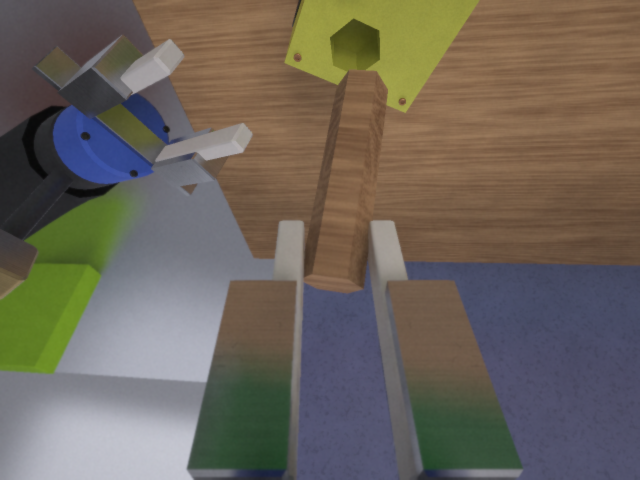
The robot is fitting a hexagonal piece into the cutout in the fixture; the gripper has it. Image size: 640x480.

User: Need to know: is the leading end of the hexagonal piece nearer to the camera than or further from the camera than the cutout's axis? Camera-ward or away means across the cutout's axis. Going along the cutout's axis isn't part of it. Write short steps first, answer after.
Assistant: Tip at [362, 88], cutout at [355, 48]
Gap along the axis ≈ 27.5 mm
Pushed straight in, it lands at [360, 61]
Its miss has a component of 13.2 px further from the camera
Scale that way ≈ 2.0 px/mm
Offset = 13.2 / 2.0 = 6.6 mm
Answer: Further

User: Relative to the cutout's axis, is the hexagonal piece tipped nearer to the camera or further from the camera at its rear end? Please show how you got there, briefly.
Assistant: If it were straight, the hexagonal piece would be seen about 28° from end-on
It's seen about 45° from end-on
Its rear end leans 45 - 28 = 17° further from the camera, so its tip points nearer to the camera
Answer: Further

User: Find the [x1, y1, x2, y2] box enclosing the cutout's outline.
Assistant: [330, 19, 380, 74]

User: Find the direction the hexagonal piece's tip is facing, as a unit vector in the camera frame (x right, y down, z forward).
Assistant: [0.17, -0.91, 0.37]

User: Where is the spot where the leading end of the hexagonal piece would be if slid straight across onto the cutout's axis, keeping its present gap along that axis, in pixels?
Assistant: [356, 74]
